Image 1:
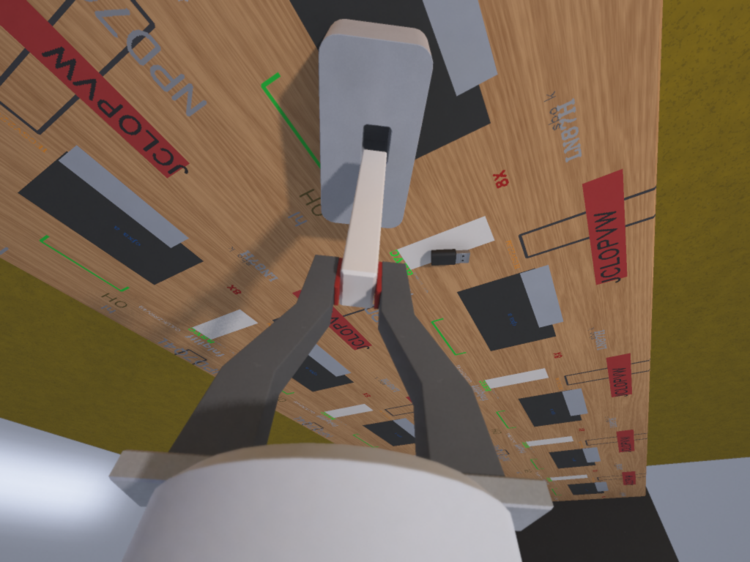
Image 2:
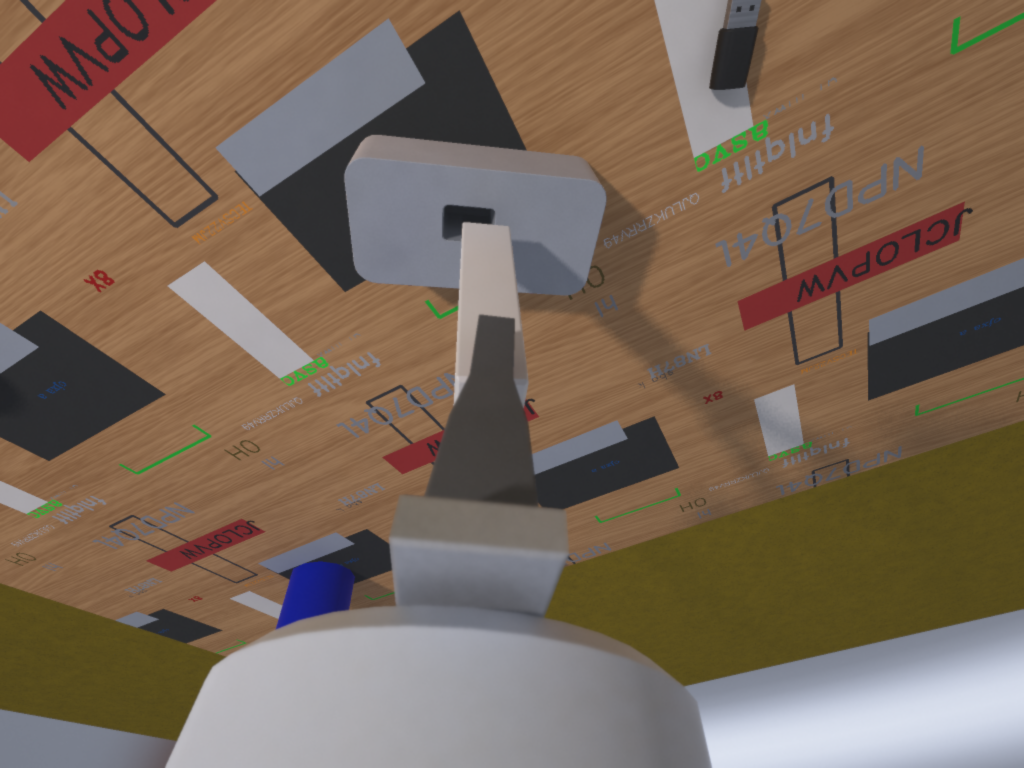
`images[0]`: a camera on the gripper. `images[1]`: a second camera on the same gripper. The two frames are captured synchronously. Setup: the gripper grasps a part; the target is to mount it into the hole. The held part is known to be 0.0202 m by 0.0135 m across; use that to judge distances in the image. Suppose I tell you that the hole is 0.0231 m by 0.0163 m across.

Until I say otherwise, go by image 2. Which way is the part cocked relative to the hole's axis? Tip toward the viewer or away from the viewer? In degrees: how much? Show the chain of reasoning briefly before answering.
Tip at [485, 237]
50 mm back along its center line: [487, 301]
If it were straight, that would be at [489, 299]
The difference has a component of 2.6 px away from the viewer
At about 2.43 px/mm, that's 2.6 / 2.43 = 1.1 mm
Its back end leans asin(1.1 / 50) = 1° that way, so its tip points toward the viewer
Answer: Toward, 1°

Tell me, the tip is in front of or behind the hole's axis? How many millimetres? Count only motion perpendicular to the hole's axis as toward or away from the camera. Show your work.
Image 2: tip at [485, 237], hole at [468, 225]
Image 1: tip at [373, 166], hole at [375, 145]
Let g be the gap along the axis, d the offset away from image 2's camera, and s the offset to the right in image 2
s ≈ 7.0 mm
In image 2 it looks 5.1 mm out along the axis: 0.39 g + 0.92 d - 0.04 s = 5.1
In image 1 it looks -0.2 mm across the axis (right is positive): -1.0 d + 0.09 s = -0.2
Solving: g = 11.8 mm, d = 0.8 mm
Answer: Behind, 0.8 mm

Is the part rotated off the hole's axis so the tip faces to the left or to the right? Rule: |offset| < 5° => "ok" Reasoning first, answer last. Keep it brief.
Tip at [485, 237]
50 mm back along its center line: [487, 301]
If it were straight, that would be at [489, 299]
The difference has a component of 2.4 px to the left
At about 2.82 px/mm, that's 2.4 / 2.82 = 0.9 mm
Its back end leans asin(0.9 / 50) = 1° that way, so its tip points to the right
Answer: ok
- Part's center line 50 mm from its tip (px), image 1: [366, 217]
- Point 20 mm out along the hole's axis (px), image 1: [374, 162]
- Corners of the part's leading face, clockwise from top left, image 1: [365, 150], [384, 153], [381, 181], [362, 179]
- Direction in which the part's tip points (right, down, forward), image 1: [0.06, -0.72, 0.69]
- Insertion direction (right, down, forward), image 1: [0.04, -0.73, 0.68]
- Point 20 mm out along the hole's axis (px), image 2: [469, 245]
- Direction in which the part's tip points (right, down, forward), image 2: [-0.06, -0.68, 0.73]
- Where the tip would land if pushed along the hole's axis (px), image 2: [484, 226]
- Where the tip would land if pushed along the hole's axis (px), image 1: [374, 156]
